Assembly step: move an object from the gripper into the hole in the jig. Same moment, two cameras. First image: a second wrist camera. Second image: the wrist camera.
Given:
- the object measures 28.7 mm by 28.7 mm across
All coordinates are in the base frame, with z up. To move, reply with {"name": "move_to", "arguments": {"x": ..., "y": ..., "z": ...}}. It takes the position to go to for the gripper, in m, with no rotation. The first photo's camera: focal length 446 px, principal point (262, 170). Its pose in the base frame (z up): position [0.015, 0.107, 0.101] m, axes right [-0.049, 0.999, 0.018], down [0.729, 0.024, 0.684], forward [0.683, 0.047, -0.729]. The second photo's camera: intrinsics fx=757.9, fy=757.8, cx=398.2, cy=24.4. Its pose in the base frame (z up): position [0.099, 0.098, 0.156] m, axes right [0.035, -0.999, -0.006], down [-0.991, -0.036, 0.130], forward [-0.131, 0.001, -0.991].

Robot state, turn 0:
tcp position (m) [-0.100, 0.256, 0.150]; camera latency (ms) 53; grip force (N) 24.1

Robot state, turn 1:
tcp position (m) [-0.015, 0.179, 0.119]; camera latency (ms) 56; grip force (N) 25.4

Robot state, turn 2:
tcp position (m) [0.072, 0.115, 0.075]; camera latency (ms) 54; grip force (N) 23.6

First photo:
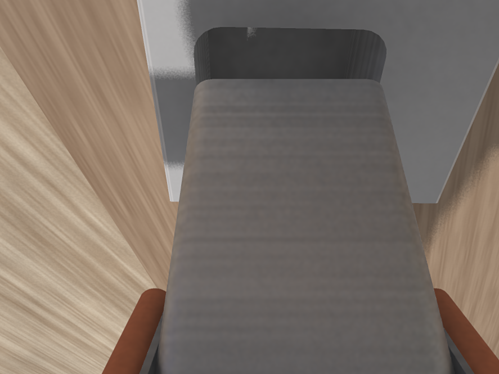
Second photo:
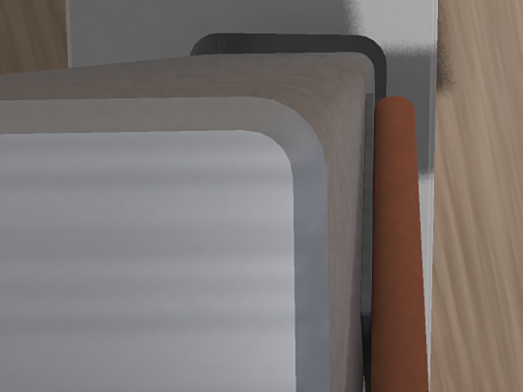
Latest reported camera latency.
54 ms
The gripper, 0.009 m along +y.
{"name": "move_to", "arguments": {"x": 0.072, "y": 0.124, "z": 0.075}}
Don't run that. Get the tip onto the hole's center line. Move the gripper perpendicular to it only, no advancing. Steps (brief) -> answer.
Now at [0.072, 0.115, 0.075]
Move by [0.000, 0.001, 0.000]
x: 0.072 + 0.000 = 0.072
y: 0.115 + 0.001 = 0.116
z: 0.075 + 0.000 = 0.075
So: {"name": "move_to", "arguments": {"x": 0.072, "y": 0.116, "z": 0.075}}
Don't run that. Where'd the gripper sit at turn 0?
[-0.100, 0.256, 0.150]
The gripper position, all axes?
[0.072, 0.115, 0.075]
